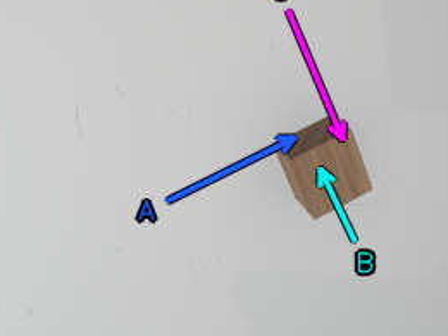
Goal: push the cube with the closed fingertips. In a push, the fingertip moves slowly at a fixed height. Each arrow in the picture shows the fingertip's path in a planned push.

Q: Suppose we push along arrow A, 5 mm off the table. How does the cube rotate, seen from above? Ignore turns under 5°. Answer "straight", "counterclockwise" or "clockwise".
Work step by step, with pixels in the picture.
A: The push goes from (168, 200) to (293, 138).
In the picture, it goes mostly right.
The center of mass is at (321, 166). Projected to the push's height, it's at (314, 160).
The push's line passes above the center of mass.
Pushing right, above the center of mass, turns it clockwise.
Answer: clockwise
